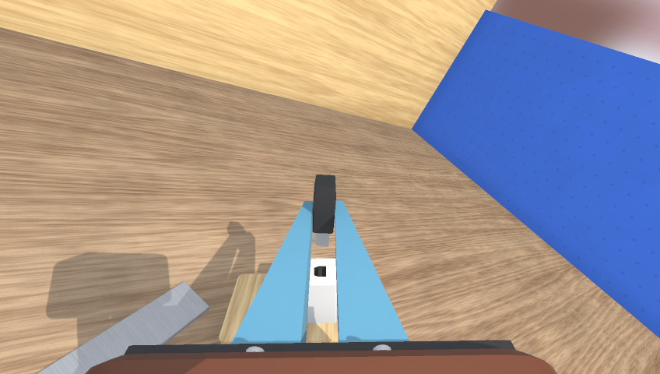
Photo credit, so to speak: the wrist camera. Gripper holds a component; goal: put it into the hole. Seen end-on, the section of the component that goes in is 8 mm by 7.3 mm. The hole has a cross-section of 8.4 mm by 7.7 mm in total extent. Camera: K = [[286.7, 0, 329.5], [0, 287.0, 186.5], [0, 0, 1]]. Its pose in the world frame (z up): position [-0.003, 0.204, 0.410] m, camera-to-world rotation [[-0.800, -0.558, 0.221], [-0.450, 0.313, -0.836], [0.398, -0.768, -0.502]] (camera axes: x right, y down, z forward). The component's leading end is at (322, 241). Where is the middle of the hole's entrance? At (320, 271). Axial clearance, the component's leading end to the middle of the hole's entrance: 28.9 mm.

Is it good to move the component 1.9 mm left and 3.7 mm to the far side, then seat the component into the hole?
Not yet. Tilt the component's tail end 4.1° left, pivoting on its tip. Then make that move, and push it straight in.
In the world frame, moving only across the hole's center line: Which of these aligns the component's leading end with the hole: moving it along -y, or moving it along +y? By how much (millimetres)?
2.2 mm -y
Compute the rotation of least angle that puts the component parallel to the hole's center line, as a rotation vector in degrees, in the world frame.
[-2, 4, 0]
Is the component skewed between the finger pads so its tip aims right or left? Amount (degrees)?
4.1° left
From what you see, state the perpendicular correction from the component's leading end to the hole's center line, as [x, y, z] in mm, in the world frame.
[3.4, -2.2, -0.9]
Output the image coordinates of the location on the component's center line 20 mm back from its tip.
(323, 214)
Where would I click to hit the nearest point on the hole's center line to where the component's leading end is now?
(318, 237)
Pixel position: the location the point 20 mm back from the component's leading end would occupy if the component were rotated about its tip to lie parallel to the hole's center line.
(320, 214)
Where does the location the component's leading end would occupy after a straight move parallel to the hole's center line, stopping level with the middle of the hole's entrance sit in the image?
(323, 275)
